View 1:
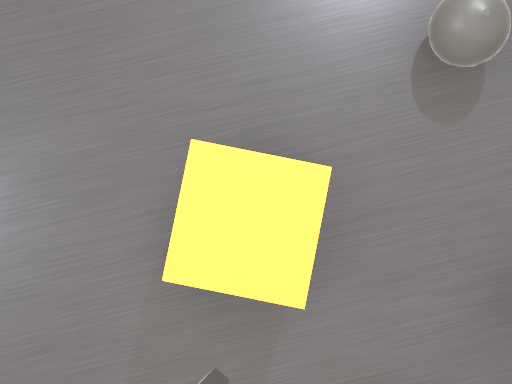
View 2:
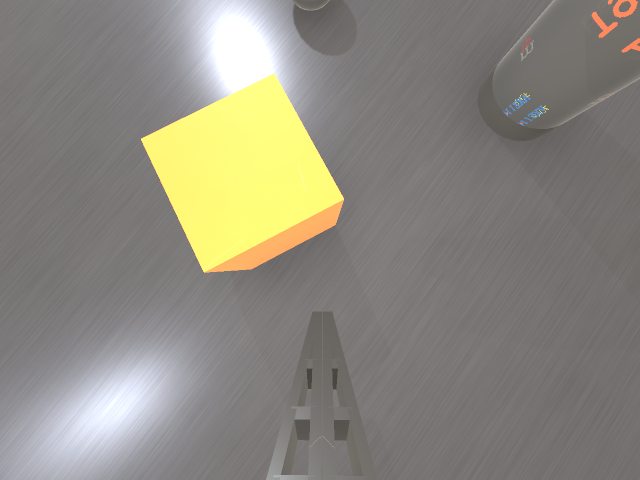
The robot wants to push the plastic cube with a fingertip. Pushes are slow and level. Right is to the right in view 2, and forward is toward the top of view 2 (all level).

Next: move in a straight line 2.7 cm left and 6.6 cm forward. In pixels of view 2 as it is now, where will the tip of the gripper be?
(266, 177)

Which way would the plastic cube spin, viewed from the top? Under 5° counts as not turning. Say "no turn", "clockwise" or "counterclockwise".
counterclockwise

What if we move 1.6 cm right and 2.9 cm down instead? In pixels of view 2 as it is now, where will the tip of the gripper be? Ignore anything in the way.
(351, 308)

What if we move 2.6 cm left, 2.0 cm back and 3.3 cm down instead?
(277, 343)
